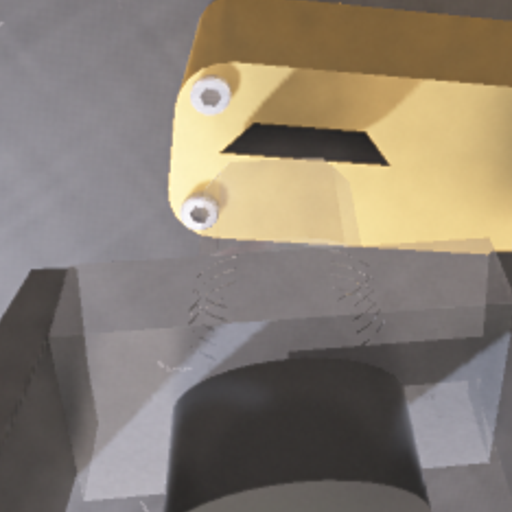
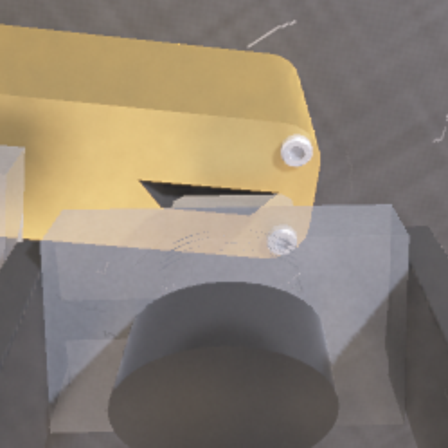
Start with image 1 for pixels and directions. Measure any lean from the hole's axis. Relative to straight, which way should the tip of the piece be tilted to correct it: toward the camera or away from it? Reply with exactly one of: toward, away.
away

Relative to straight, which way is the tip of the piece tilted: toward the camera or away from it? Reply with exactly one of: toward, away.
toward

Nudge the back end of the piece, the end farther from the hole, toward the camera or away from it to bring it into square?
Toward the camera

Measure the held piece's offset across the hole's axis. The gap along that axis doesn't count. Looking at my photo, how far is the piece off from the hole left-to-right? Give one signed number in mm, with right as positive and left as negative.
-5.5 mm

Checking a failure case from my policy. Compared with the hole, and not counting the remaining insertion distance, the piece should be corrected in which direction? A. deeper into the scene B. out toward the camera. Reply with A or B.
B

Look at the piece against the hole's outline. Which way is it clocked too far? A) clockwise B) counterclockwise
B

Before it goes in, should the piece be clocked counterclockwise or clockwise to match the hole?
clockwise

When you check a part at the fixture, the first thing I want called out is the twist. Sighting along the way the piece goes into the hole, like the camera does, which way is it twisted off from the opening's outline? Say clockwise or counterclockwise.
counterclockwise
